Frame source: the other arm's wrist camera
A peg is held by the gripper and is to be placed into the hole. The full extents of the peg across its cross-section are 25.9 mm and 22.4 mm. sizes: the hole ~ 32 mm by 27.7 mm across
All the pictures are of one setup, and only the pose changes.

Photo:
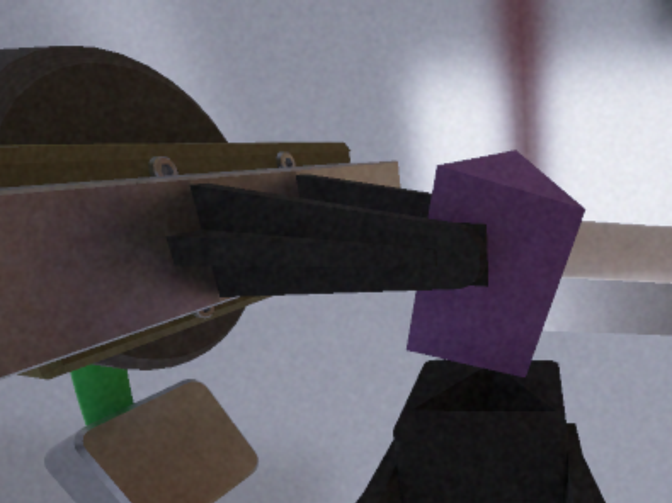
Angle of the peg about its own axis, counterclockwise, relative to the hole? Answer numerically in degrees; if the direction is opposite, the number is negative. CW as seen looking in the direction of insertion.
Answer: 2
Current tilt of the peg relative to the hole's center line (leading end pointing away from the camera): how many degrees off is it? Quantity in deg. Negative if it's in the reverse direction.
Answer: 15
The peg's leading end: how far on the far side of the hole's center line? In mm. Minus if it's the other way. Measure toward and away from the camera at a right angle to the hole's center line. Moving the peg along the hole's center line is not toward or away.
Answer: 0.4
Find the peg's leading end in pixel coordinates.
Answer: (469, 344)

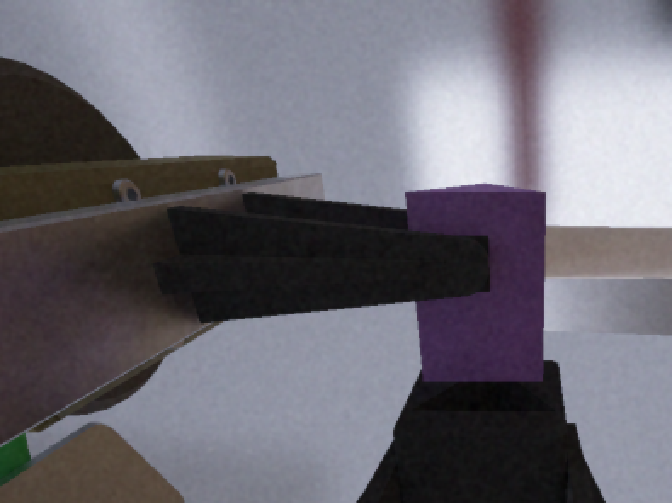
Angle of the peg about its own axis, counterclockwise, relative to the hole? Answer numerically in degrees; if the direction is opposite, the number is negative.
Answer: 0
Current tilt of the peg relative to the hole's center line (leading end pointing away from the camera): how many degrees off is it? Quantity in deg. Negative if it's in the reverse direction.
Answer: 0
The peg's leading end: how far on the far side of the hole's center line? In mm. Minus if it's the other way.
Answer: 0.0
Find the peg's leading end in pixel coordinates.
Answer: (485, 368)

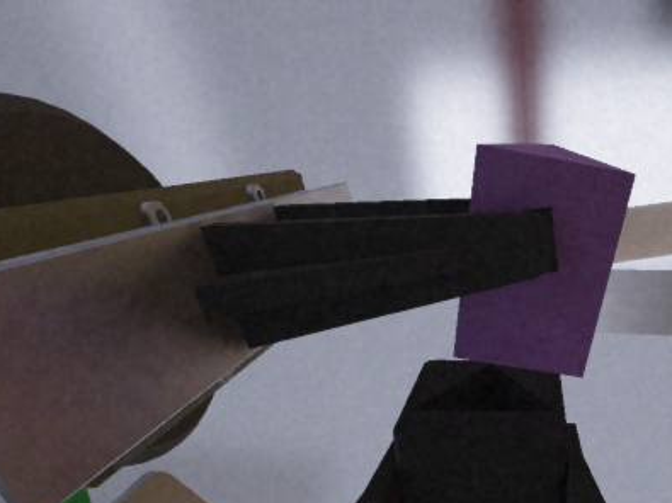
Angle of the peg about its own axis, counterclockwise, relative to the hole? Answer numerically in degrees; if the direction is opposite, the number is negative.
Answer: 0
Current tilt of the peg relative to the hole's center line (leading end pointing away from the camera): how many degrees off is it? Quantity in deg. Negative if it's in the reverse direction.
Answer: 5
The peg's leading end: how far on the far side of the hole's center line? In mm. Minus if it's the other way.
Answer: -8.2
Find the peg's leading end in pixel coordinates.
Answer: (519, 351)

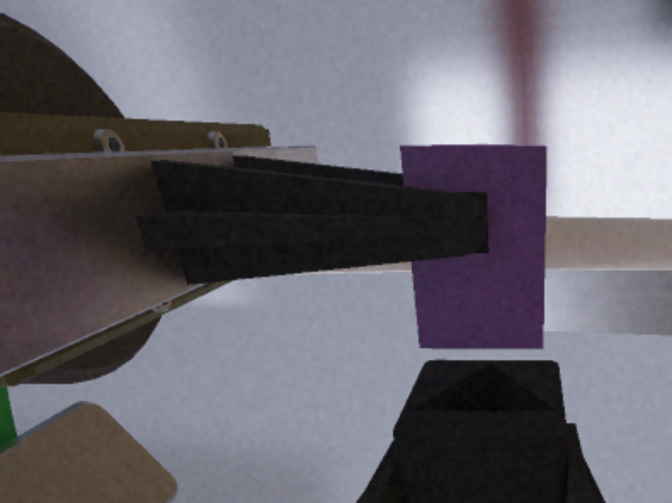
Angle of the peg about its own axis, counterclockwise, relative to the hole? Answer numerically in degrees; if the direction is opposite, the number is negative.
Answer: 0
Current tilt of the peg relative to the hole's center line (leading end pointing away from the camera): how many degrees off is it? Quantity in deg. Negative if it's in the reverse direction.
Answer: 0
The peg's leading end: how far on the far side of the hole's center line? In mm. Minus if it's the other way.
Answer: -0.3
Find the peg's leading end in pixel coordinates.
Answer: (484, 336)

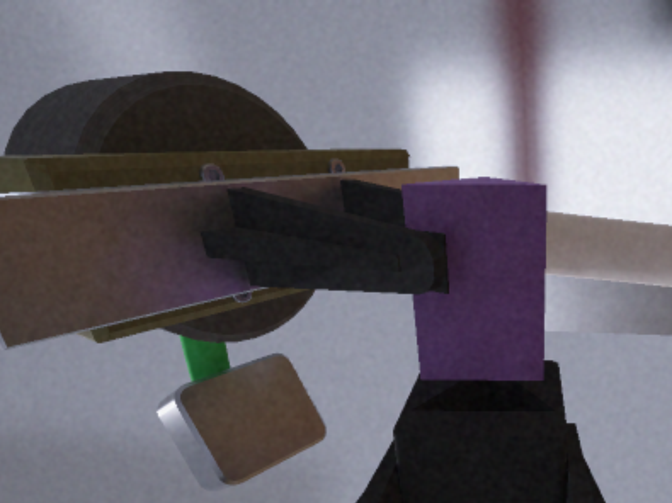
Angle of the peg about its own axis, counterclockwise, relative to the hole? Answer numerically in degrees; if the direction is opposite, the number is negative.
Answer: -1
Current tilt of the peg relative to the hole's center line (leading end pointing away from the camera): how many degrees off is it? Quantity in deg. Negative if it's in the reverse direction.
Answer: 0
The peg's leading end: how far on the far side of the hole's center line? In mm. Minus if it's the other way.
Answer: -2.5
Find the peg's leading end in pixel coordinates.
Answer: (485, 366)

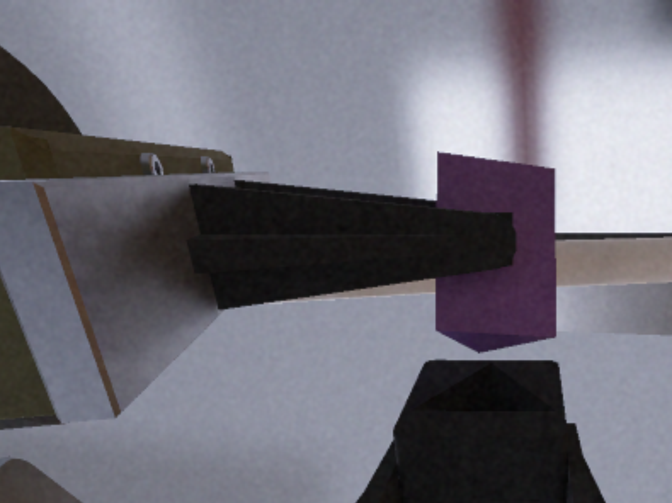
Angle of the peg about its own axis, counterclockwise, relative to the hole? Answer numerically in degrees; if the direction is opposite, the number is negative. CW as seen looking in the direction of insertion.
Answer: 16
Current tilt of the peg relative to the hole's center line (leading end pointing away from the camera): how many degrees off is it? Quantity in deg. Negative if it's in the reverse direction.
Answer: -32
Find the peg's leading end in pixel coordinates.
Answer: (490, 341)
